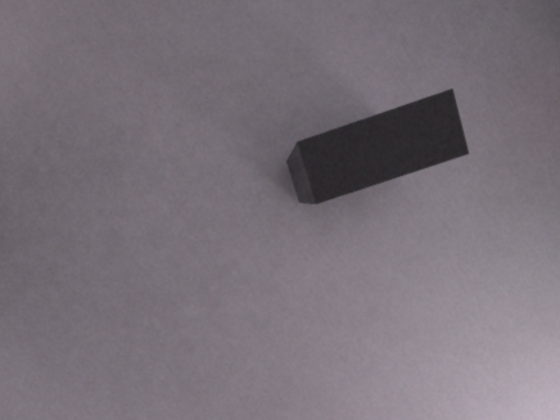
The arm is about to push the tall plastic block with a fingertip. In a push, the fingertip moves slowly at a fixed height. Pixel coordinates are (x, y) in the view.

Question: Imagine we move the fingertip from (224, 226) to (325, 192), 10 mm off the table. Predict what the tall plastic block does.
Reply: It slides, and turns counterclockwise by about 20° (seen from above).
